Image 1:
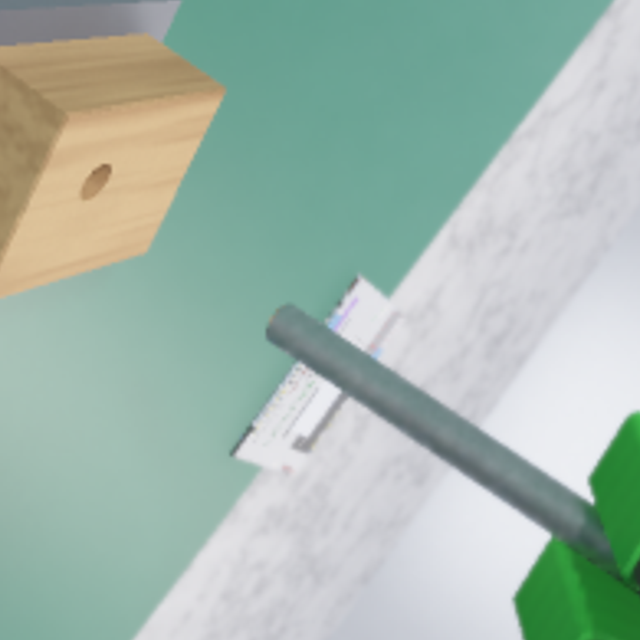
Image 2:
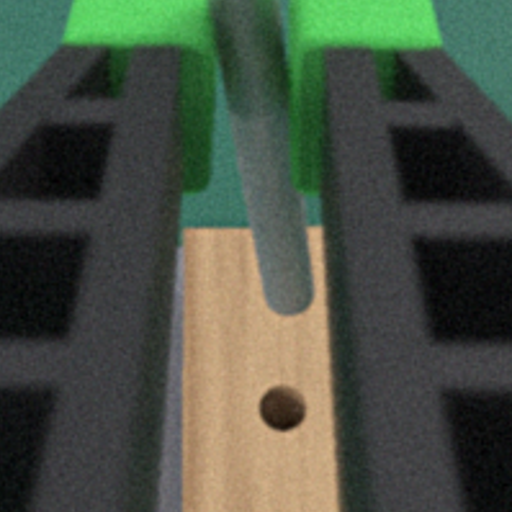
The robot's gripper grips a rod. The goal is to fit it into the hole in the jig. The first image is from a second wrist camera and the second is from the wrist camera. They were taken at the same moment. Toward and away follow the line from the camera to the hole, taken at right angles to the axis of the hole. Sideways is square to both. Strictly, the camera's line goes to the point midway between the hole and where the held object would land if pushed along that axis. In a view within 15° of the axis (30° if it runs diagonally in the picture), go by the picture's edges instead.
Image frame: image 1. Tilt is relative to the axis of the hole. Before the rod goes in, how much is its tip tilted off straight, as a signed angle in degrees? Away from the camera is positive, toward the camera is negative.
+5.0°
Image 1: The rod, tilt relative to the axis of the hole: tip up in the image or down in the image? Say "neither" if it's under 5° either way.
neither
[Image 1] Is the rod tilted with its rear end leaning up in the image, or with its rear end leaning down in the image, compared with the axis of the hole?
Up
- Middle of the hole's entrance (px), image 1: [95, 182]
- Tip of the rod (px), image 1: [277, 320]
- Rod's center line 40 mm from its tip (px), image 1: [593, 533]
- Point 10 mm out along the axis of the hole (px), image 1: [158, 229]
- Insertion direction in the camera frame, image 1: [-0.76, -0.51, 0.41]
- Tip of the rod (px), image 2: [289, 293]
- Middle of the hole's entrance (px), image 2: [282, 408]
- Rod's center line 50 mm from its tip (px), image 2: [245, 15]
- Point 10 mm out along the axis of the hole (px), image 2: [284, 370]
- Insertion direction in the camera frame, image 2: [-0.02, 0.59, 0.81]
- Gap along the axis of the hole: 27.8 mm
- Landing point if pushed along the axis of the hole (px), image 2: [283, 407]
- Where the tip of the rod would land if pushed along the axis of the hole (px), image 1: [96, 182]
